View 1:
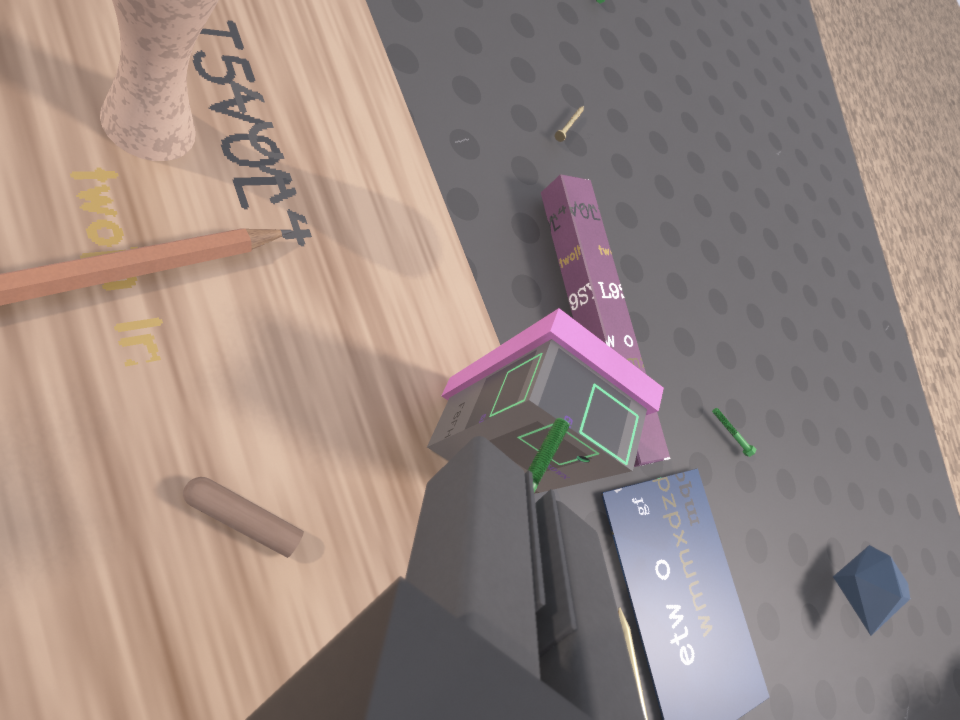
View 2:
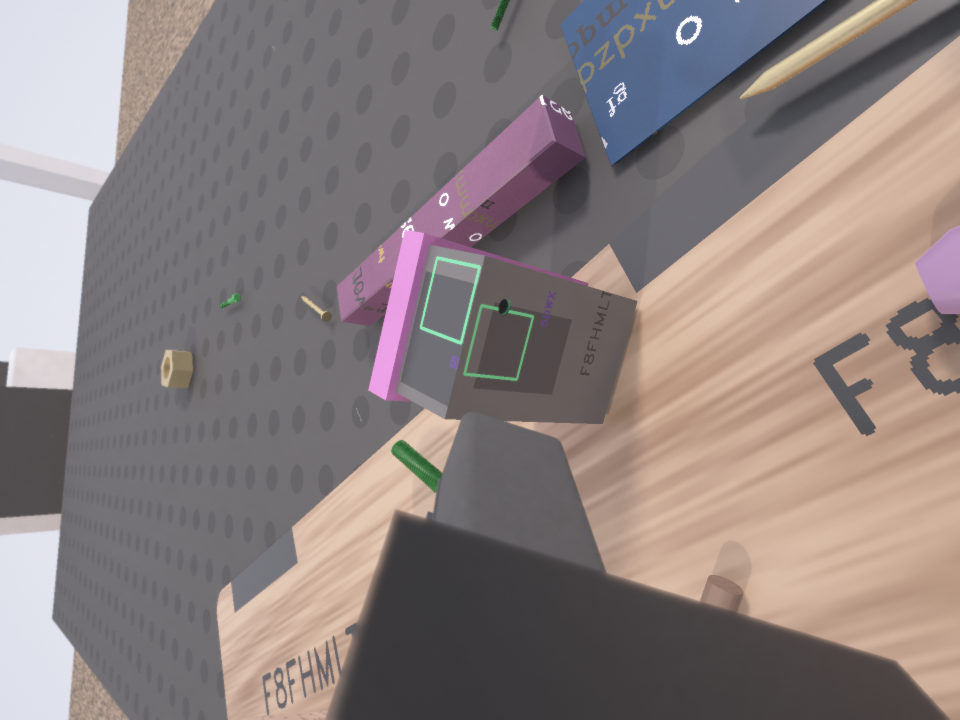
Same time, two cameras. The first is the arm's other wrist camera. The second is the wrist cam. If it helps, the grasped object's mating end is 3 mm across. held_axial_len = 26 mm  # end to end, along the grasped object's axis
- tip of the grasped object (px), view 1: (562, 422)
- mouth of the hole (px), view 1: (583, 459)
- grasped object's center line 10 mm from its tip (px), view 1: (539, 465)
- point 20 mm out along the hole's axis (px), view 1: (561, 534)
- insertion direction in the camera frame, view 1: [0.34, -0.78, 0.53]
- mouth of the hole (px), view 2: (505, 307)
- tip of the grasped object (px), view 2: (398, 447)
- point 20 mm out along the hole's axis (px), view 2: (580, 328)
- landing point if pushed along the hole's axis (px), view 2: (361, 422)
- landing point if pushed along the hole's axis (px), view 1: (578, 372)
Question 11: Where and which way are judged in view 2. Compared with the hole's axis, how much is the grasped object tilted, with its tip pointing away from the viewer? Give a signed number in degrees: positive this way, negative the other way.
-6
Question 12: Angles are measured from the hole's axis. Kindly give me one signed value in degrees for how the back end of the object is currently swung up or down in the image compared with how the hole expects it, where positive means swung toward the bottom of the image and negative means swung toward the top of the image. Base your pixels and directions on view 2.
+7°
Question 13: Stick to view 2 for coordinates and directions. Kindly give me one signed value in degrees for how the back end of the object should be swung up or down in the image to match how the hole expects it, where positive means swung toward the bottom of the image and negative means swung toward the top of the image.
-7°
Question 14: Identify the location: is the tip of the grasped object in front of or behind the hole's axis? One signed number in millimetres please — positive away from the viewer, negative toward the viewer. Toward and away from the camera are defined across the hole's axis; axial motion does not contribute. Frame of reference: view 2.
-20.7
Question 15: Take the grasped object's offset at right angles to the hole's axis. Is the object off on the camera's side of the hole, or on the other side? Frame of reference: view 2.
the camera's side
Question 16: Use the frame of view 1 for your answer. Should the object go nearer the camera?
No
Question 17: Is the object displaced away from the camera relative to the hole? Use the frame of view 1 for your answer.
No
